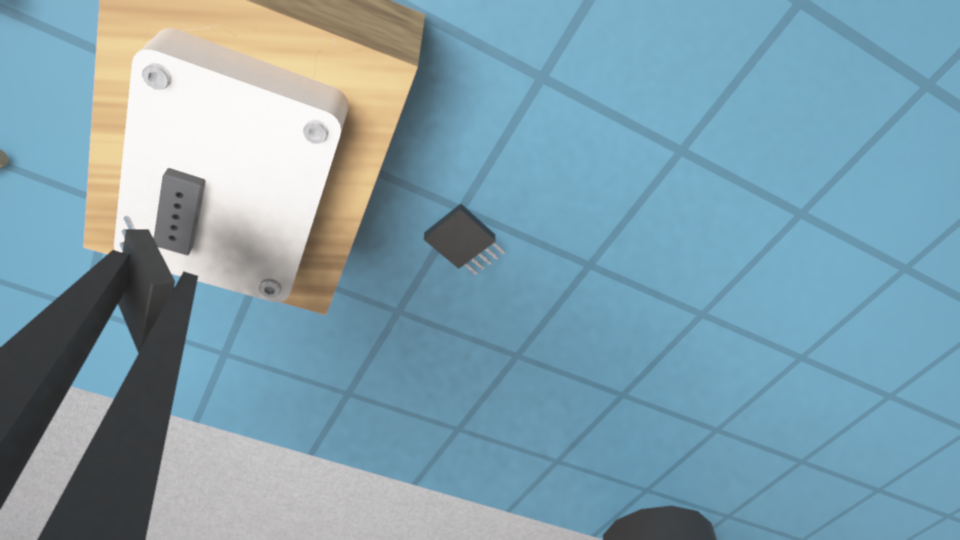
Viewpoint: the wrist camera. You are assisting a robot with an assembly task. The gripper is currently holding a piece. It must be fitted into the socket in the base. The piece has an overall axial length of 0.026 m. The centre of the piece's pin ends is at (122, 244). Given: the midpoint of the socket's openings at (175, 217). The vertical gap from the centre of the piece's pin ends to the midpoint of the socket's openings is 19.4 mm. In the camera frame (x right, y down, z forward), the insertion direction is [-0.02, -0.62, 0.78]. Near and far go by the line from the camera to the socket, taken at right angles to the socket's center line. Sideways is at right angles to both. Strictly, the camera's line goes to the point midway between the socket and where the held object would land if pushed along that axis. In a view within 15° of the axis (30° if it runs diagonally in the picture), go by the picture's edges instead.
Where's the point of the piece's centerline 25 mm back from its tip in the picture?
(155, 316)

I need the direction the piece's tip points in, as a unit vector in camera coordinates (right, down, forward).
[-0.57, -0.61, 0.56]

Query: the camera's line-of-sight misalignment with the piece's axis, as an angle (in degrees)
39 degrees

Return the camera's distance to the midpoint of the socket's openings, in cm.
18.6 cm

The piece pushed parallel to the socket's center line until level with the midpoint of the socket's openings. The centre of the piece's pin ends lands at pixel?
(153, 197)

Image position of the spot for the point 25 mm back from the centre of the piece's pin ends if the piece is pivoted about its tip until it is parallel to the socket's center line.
(71, 319)

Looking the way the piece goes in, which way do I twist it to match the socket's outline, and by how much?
Counterclockwise, 2°

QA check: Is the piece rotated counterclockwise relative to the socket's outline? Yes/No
No

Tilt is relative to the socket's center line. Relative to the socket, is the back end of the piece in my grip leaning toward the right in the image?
Yes

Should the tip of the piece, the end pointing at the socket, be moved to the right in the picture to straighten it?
Yes

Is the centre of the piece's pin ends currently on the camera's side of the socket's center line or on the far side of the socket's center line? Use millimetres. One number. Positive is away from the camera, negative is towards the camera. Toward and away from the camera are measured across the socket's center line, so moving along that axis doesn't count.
-2
